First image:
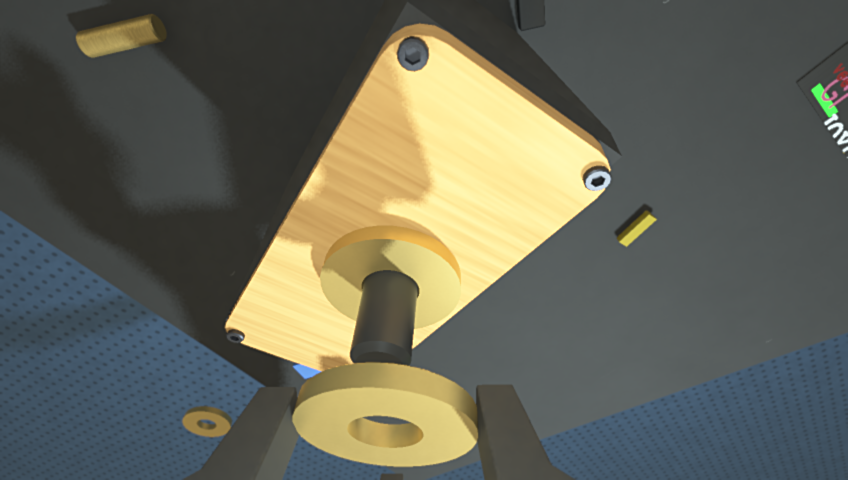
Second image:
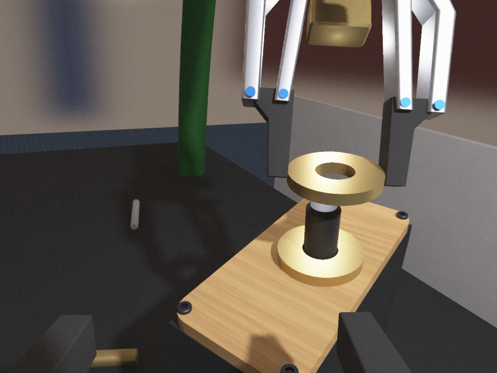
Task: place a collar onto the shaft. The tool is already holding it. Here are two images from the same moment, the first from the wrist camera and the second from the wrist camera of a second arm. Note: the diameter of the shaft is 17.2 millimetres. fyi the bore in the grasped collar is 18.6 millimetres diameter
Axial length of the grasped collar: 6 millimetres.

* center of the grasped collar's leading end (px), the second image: x=333, y=181
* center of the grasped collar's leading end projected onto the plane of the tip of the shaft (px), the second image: x=331, y=204
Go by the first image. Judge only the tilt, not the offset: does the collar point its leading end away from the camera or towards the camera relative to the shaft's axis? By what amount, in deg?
0°
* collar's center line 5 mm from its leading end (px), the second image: x=334, y=172
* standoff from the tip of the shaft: 12.4 mm
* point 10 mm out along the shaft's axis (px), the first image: x=374, y=399
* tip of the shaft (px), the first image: x=379, y=364
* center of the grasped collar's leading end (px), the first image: x=388, y=408
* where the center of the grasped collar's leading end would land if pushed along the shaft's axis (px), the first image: x=393, y=364
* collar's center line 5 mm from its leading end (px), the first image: x=385, y=428
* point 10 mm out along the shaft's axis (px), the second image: x=325, y=186
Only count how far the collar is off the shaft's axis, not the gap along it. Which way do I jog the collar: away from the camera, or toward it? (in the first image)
away
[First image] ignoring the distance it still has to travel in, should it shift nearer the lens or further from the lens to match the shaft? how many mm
further from the lens, 1.1 mm
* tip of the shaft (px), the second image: x=323, y=204
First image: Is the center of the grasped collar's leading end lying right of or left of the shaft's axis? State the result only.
right
